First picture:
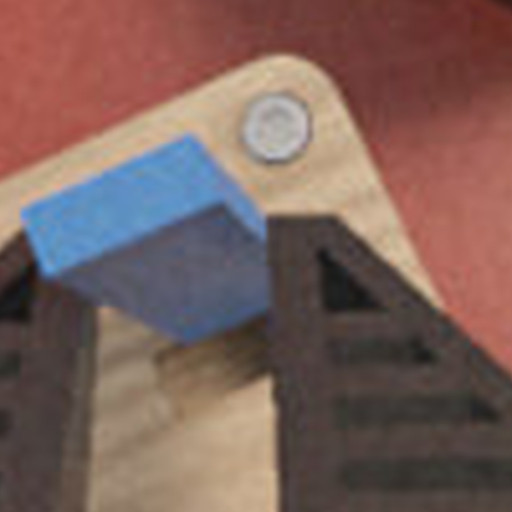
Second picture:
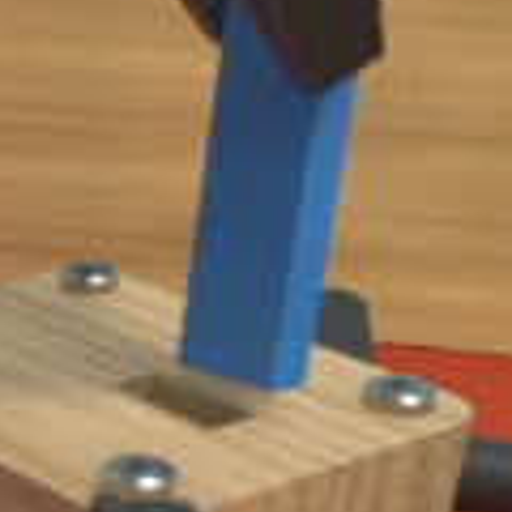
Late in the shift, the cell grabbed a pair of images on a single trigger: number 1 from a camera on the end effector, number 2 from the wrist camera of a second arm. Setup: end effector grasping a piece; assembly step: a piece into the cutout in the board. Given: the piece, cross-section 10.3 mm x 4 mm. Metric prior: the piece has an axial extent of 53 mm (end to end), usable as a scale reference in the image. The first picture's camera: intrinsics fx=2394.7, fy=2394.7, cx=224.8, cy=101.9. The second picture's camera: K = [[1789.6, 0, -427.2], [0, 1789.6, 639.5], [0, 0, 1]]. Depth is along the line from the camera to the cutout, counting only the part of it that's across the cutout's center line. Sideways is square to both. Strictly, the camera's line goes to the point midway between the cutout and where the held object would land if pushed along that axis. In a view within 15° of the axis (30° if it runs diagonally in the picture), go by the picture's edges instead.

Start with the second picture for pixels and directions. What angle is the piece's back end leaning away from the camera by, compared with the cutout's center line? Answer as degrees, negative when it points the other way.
+6
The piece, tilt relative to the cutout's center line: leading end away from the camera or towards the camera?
Towards
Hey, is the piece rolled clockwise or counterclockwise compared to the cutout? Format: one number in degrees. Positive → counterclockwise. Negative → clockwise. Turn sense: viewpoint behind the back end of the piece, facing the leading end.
-2
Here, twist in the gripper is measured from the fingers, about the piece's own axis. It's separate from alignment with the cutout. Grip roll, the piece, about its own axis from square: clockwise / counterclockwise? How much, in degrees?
Counterclockwise, 21 degrees
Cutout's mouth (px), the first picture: (232, 355)
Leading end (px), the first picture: (237, 293)
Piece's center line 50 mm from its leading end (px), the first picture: (127, 210)
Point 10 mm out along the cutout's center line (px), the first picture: (227, 350)
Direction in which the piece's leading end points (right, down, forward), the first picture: [0.13, 0.17, 0.98]
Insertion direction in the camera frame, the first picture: [0.03, 0.14, 0.99]
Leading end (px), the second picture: (239, 374)
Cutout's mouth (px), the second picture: (180, 400)
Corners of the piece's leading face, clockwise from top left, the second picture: (176, 362), (210, 356), (304, 386), (269, 393)
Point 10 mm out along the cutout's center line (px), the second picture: (197, 287)
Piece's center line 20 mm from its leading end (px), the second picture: (277, 129)
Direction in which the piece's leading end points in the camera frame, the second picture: [0.00, 0.91, 0.42]
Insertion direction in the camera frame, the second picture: [0.03, 0.87, 0.50]
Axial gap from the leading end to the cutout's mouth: 2.3 mm
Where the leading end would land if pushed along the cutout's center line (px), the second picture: (234, 400)
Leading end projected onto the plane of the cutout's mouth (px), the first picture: (238, 295)
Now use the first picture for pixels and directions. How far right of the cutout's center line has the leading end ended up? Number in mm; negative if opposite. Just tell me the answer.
+0.5
